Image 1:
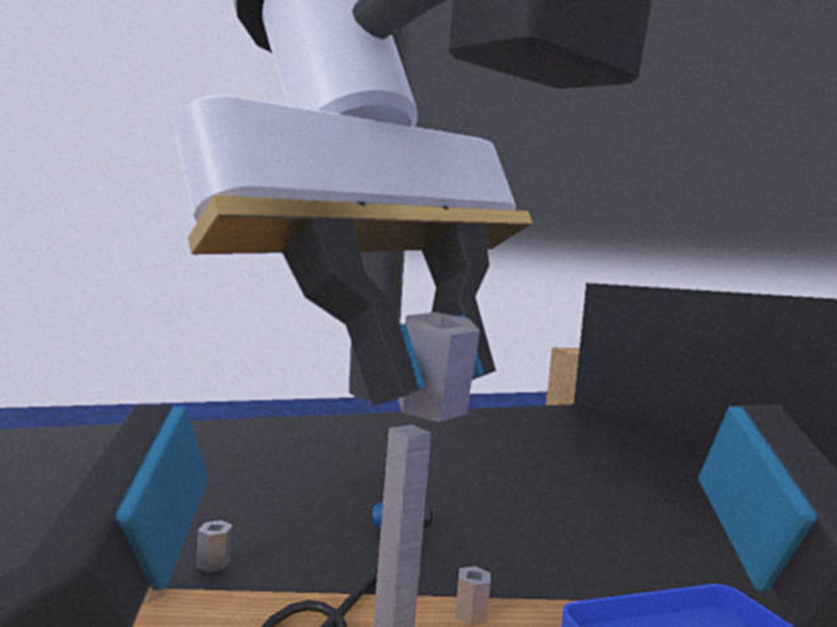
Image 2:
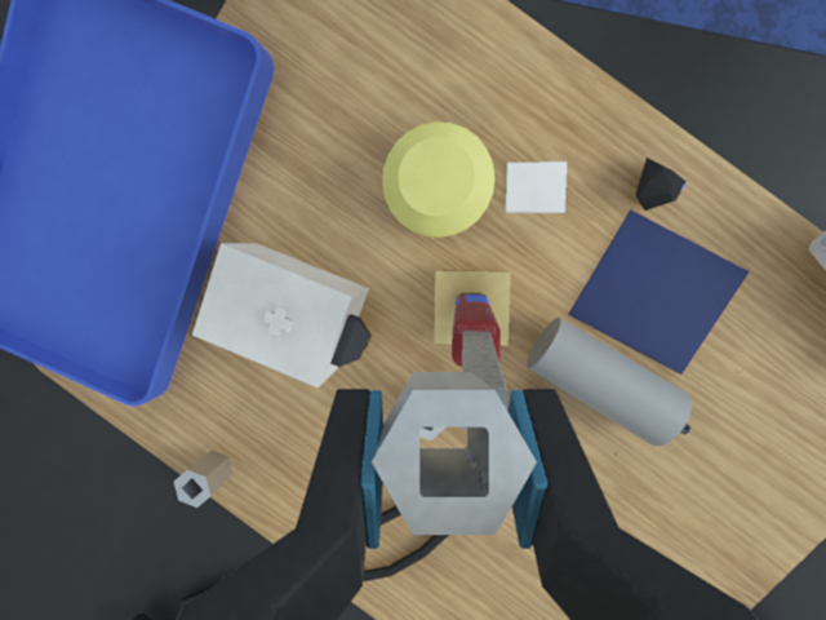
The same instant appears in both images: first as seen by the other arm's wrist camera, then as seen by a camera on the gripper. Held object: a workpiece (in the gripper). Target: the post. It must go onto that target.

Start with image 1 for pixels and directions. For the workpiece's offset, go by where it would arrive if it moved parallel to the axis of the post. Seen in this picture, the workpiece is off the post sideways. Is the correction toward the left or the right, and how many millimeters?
Toward the left, 6 mm

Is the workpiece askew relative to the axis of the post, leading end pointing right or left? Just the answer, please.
Left

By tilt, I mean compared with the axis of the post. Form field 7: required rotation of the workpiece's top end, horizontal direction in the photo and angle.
Left, 2°

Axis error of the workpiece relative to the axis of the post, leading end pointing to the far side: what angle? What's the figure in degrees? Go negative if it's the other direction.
11

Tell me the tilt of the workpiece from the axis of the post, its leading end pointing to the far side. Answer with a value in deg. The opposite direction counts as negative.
11

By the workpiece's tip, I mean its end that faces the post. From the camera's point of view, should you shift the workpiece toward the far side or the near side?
The near side
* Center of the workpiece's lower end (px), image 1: (431, 405)
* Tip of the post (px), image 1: (410, 430)
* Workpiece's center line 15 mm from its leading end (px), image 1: (437, 360)
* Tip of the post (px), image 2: (484, 409)
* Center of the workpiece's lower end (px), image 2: (442, 422)
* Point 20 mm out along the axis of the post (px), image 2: (488, 450)
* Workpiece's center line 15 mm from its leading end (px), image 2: (447, 441)
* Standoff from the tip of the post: 7 mm
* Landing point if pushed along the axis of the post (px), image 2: (443, 410)
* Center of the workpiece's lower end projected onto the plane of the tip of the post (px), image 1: (429, 426)
